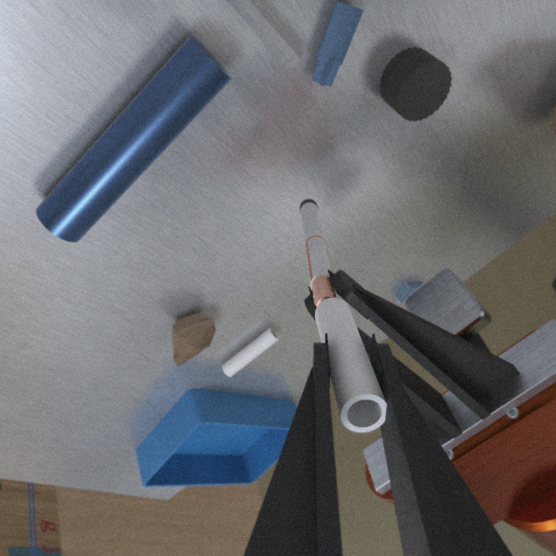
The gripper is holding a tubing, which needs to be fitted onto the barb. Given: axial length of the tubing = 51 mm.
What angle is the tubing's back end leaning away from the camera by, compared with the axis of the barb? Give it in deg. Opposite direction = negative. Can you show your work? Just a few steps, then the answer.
If it were straight, the tubing would be seen about 30° from end-on
It's seen about 30° from end-on
Its back end leans 30 - 30 = 0°
Final answer: 0

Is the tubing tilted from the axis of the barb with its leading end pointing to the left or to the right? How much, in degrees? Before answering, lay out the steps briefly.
Leading end at [332, 312]
50 mm back along its center line: [363, 410]
If it were straight, that would be at [351, 413]
The difference has a component of 11.9 px to the right
At about 4.07 px/mm, that's 11.9 / 4.07 = 2.9 mm
Its back end leans asin(2.9 / 50) = 3° that way, so its leading end points to the left
Final answer: 3 degrees left
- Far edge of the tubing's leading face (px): [334, 327]
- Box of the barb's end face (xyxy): [317, 296, 335, 312]
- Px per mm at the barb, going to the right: 2.9
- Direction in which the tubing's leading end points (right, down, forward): [-0.06, -0.41, 0.91]
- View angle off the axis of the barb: 29 degrees
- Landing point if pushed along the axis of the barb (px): [330, 304]
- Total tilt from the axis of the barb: 3 degrees
